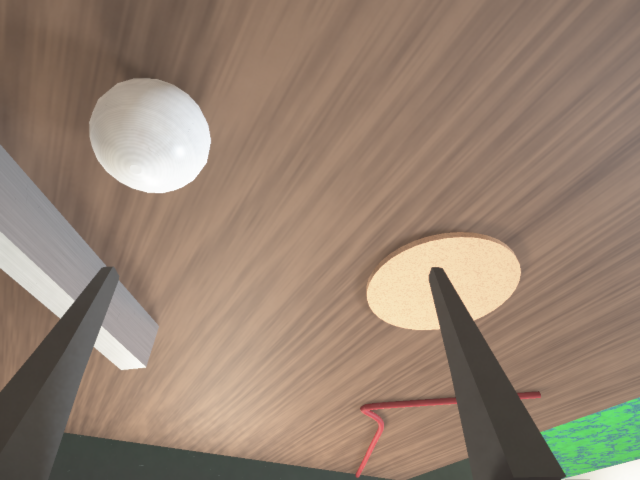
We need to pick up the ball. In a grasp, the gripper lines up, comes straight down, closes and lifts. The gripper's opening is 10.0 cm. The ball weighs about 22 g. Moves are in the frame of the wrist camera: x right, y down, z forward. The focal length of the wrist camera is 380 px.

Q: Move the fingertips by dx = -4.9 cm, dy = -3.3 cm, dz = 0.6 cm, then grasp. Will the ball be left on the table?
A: Yes
